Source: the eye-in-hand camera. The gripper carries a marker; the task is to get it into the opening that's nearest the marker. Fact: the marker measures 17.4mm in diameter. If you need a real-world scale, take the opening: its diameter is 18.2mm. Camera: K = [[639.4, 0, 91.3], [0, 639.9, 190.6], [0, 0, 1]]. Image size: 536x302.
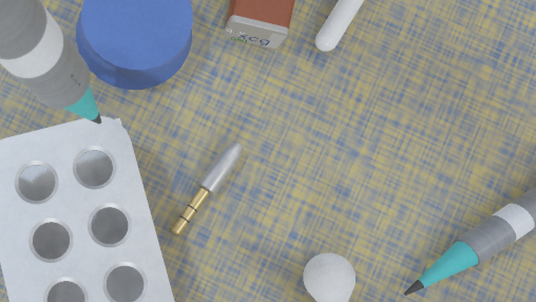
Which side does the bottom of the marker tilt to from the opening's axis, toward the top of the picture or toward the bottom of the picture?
down
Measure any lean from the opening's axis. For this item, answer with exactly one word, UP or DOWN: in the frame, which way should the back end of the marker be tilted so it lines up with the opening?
DOWN
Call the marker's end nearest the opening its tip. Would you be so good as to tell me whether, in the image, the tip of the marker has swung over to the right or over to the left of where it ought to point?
It has swung 16° over to the right.
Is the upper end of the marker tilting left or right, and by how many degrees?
Left, 16 degrees
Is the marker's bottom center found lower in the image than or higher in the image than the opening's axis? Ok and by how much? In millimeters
higher, 0.3 mm
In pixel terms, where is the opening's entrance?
x=94, y=167
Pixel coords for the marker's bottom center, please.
x=99, y=121
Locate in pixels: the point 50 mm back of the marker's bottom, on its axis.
x=51, y=68
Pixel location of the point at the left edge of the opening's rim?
x=76, y=167
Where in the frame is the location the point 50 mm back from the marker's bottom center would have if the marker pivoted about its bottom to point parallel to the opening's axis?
x=102, y=76
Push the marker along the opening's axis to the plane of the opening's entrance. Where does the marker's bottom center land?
x=96, y=166
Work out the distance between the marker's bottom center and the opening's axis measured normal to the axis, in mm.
0.9 mm
